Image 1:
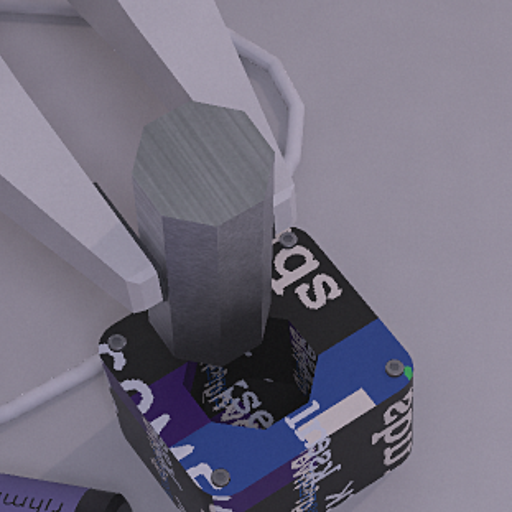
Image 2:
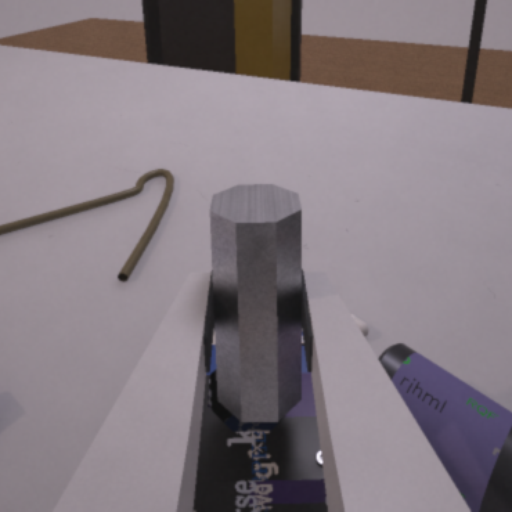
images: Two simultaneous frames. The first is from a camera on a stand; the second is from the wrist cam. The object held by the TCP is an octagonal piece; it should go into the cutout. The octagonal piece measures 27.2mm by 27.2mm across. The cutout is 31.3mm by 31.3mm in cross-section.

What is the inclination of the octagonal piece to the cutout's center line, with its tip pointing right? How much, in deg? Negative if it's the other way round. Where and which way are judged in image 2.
0.3
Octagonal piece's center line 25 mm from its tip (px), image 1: (208, 261)
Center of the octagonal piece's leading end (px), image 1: (210, 311)
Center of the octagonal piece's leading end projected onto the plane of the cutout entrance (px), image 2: (259, 417)
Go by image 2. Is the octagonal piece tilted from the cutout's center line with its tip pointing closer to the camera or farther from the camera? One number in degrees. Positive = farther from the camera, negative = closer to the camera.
-7.2
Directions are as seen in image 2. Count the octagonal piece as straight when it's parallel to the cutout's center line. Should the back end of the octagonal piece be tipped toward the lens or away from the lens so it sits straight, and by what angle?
Toward the lens, 7.2°
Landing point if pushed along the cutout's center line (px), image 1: (216, 344)
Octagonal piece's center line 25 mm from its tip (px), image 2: (258, 320)
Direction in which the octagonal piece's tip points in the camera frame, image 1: [-0.07, 0.29, 0.96]
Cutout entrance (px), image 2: (251, 388)
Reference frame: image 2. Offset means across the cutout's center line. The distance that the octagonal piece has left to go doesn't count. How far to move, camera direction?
11.1 mm away from the camera.
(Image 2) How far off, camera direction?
11.1 mm too close to the camera.
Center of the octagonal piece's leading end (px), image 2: (259, 386)
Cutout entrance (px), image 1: (250, 370)
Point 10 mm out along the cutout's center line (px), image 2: (250, 368)
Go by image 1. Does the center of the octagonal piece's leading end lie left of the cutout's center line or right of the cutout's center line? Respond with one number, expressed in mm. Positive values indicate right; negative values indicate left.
-7.4
